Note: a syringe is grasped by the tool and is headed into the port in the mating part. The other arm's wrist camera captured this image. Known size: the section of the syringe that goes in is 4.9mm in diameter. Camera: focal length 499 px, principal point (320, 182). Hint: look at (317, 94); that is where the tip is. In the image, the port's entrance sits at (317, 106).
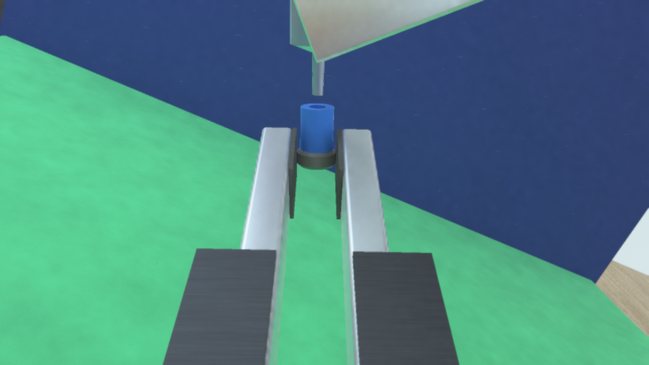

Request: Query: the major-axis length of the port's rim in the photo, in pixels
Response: 17 px
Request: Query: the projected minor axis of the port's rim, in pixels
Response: 3 px
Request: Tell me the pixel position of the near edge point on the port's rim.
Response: (317, 108)
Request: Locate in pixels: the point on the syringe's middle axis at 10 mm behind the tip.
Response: (318, 68)
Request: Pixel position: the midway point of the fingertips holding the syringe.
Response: (308, 26)
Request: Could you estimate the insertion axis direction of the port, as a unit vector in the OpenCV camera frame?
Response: [-0.02, 0.94, 0.35]
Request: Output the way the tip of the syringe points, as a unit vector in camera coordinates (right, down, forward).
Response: [-0.02, 0.94, 0.35]
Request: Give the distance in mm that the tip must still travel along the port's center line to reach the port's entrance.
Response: 5 mm
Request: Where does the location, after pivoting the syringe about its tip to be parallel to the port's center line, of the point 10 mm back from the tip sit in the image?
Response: (318, 68)
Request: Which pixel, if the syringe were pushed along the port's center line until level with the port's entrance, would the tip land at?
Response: (317, 106)
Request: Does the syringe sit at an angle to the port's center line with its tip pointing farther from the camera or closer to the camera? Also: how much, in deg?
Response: 0.0 degrees
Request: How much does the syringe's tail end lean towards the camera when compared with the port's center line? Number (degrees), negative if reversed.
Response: 0.0
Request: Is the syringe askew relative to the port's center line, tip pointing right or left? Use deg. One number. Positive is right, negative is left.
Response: 0.0
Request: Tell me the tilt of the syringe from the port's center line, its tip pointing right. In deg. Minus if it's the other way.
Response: 0.0
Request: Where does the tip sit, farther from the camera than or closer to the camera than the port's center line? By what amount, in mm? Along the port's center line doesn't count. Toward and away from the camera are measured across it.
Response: 0 mm
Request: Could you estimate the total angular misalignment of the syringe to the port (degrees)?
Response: 0.0 degrees
